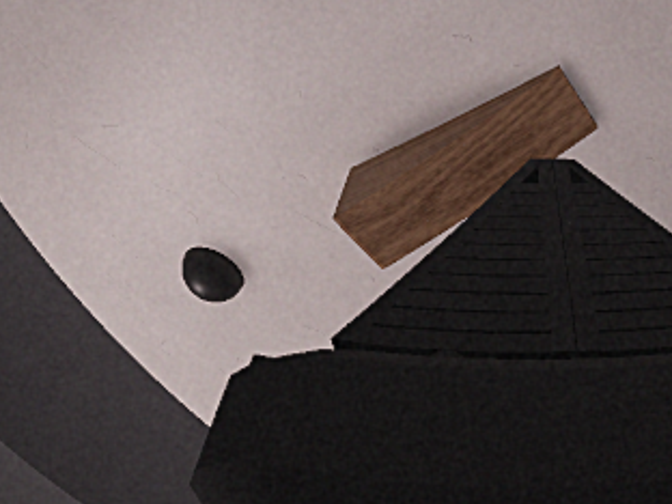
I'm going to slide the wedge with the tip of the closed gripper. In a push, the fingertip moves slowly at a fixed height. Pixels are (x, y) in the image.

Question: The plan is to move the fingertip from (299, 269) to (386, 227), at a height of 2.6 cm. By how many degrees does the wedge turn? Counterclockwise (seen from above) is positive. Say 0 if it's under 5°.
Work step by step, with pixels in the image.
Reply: In the image, it goes mostly right.
The center of mass is at (438, 179). Projected to the push's height, it's at (434, 202).
The push's line passes through the center of mass.
Pushing right, through the center of mass, slides it with almost no turn.
Answer: 0
